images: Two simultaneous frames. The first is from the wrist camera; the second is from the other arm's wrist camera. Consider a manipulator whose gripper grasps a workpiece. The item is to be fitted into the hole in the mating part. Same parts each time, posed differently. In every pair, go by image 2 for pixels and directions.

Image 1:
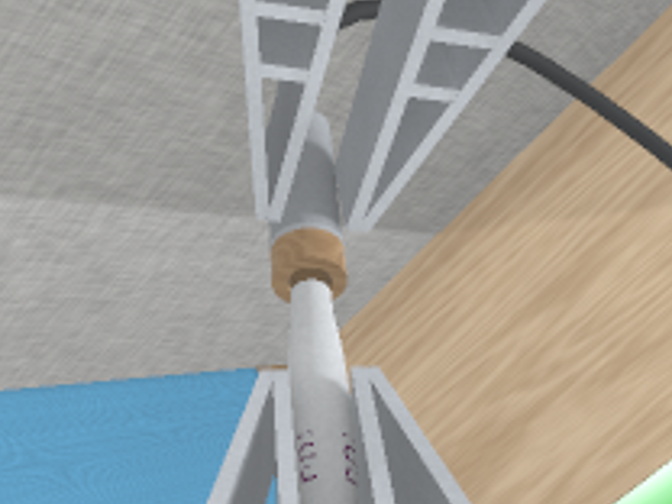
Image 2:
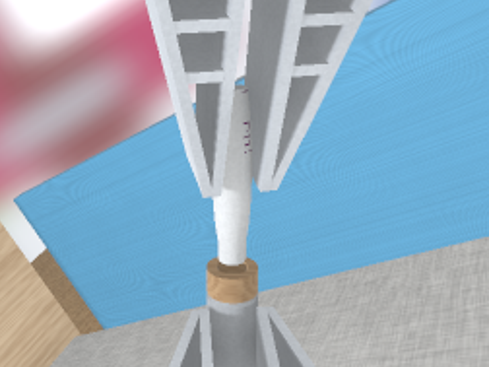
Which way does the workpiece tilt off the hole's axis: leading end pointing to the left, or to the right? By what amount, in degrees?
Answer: 0°
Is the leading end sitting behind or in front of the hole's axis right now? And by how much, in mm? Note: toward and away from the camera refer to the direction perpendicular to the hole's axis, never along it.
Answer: 0.0 mm
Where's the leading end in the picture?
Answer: (232, 259)
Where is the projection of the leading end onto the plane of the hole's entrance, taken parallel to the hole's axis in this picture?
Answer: (232, 266)

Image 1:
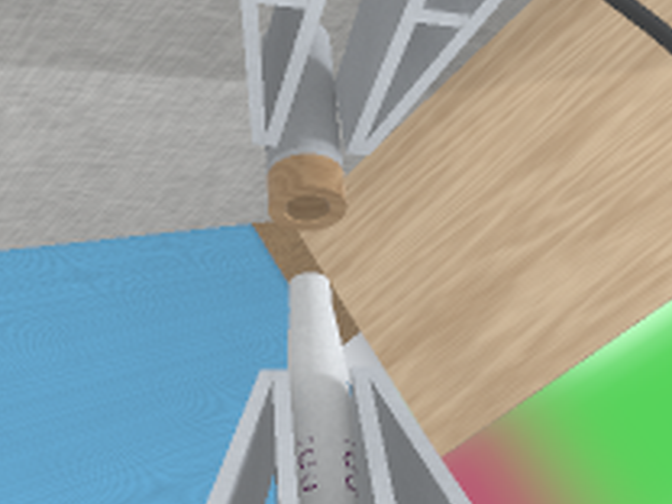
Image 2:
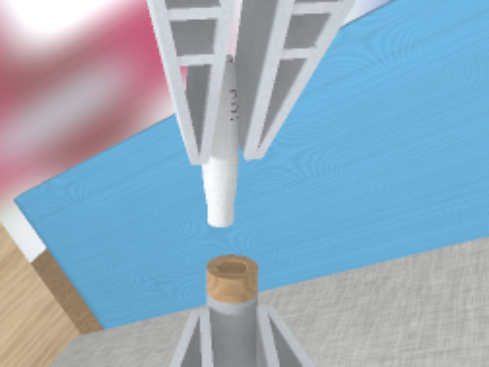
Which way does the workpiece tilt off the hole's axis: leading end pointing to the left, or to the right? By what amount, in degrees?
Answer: 0°
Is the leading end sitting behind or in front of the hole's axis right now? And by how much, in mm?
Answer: behind, 8.6 mm
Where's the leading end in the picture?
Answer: (220, 221)
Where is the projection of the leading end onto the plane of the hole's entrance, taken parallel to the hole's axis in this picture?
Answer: (220, 249)

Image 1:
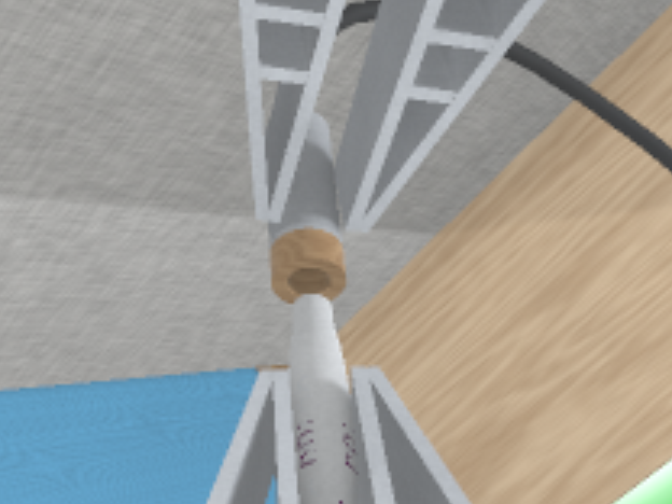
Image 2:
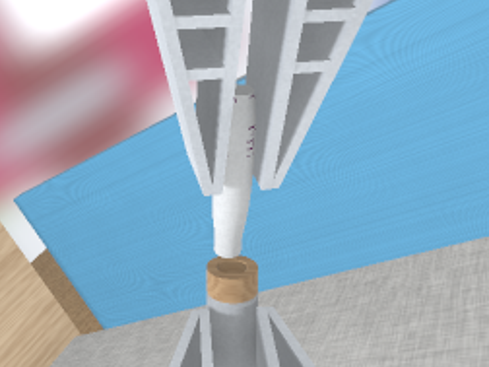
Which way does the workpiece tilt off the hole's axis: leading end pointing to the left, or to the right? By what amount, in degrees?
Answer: left, 4°
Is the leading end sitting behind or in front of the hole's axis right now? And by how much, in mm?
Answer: behind, 2.5 mm
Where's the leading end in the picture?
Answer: (227, 250)
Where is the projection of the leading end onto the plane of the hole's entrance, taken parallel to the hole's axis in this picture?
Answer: (227, 261)

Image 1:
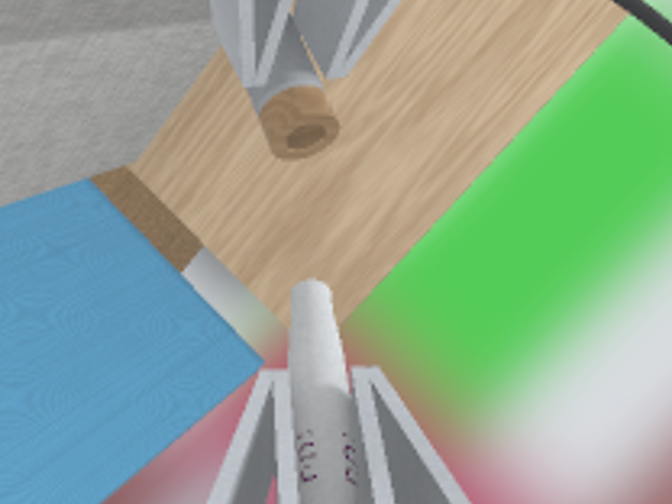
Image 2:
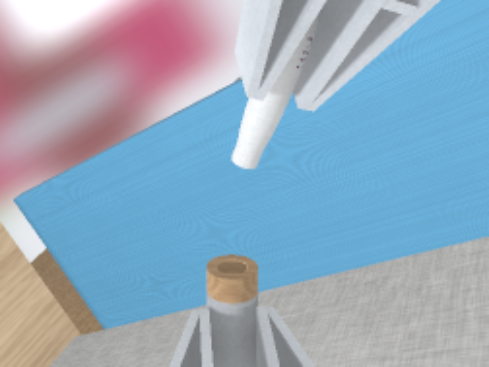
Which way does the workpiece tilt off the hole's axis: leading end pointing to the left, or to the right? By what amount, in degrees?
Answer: left, 19°
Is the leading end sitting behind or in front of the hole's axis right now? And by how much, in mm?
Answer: behind, 10.7 mm
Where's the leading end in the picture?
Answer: (243, 162)
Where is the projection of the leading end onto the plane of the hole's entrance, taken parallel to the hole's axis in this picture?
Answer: (243, 245)
